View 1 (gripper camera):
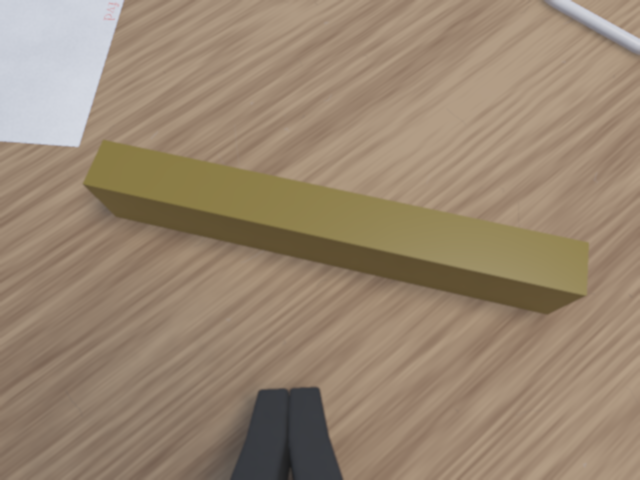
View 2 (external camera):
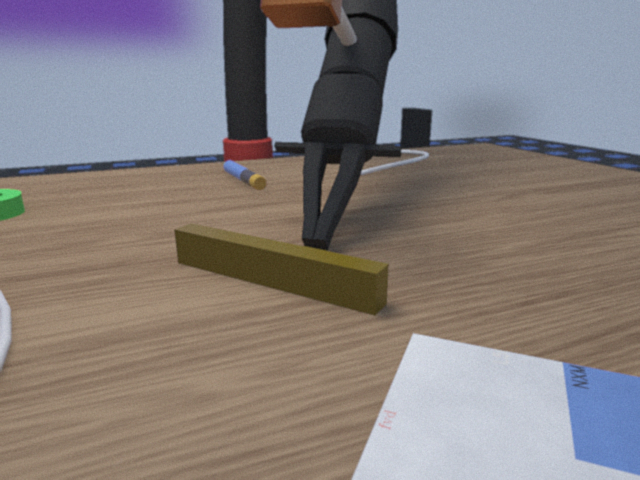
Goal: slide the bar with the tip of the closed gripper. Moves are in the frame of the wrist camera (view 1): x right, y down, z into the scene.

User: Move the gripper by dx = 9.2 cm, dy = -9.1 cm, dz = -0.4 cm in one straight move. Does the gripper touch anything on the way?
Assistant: Yes.
